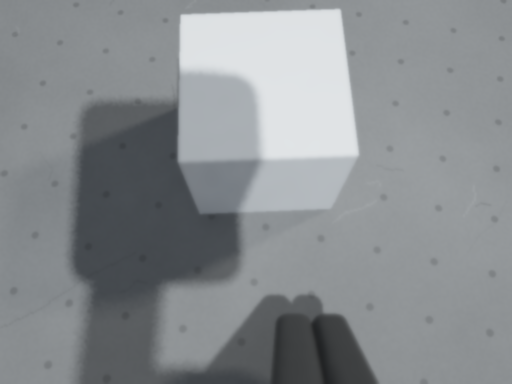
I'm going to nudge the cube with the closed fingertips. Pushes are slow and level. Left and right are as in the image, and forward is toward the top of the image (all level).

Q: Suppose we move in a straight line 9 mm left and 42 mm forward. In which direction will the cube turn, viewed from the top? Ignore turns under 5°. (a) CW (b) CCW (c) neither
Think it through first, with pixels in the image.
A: The push goes from (309, 347) to (262, 148).
In the image, it goes mostly up.
The center of mass is at (263, 121). Projected to the push's height, it's at (262, 134).
The push's line passes through the center of mass.
Pushing up, through the center of mass, slides it with almost no turn.
Answer: c

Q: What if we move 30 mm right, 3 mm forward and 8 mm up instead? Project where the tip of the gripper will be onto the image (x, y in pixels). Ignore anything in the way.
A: (484, 330)
